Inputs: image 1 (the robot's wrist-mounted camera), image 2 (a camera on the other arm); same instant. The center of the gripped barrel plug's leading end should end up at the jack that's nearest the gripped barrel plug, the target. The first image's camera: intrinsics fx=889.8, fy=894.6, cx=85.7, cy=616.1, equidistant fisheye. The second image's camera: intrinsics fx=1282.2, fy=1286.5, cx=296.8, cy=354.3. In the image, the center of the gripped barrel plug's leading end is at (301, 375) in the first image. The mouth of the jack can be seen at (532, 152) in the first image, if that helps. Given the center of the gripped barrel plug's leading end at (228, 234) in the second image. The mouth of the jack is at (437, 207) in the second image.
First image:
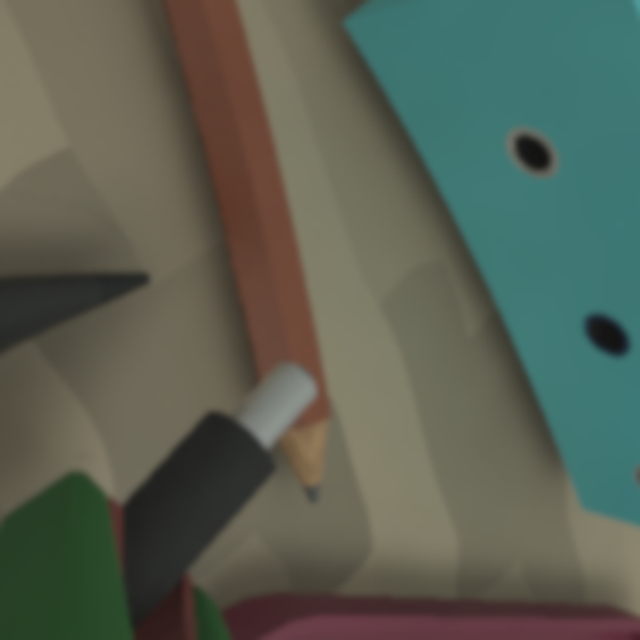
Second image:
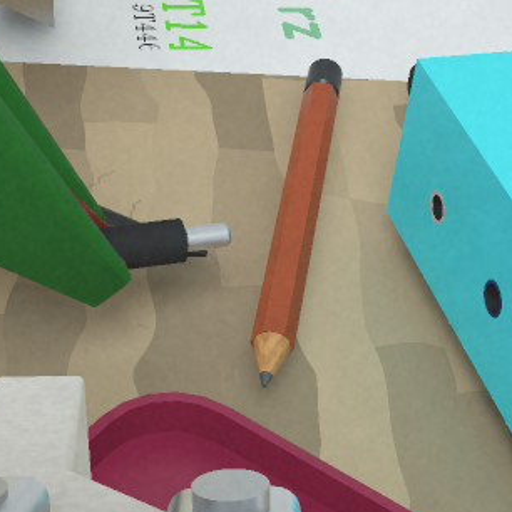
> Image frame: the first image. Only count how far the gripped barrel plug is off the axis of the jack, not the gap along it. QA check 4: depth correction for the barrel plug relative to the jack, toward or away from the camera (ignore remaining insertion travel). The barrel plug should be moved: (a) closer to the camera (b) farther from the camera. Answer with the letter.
a

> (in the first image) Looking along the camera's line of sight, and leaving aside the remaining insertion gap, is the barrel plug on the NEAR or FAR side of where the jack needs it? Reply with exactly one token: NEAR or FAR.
FAR

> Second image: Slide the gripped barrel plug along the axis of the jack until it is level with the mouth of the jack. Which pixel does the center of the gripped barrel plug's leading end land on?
(432, 209)

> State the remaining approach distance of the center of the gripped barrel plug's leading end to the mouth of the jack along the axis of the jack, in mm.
50.6 mm

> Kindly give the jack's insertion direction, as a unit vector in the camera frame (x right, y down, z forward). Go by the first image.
[0.67, -0.74, 0.08]

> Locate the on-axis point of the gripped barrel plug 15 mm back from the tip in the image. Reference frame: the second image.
(164, 242)

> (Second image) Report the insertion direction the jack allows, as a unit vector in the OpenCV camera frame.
[0.95, -0.14, 0.29]

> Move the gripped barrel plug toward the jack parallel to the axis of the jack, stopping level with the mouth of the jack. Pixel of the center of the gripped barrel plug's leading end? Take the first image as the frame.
(514, 141)

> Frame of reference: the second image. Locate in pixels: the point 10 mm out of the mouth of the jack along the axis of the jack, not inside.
(398, 212)

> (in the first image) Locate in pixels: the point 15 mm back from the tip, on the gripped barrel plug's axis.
(217, 468)

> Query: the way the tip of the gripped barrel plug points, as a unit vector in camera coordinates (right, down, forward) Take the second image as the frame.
[0.94, -0.15, 0.29]

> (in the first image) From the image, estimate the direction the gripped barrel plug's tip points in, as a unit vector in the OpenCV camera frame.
[0.67, -0.74, 0.07]

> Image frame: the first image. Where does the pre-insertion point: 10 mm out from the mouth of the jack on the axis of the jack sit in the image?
(499, 190)

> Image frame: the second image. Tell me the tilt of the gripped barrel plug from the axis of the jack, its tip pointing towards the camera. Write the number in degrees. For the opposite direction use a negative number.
0

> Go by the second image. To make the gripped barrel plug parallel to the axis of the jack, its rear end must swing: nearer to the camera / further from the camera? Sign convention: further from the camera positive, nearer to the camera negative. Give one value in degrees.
0
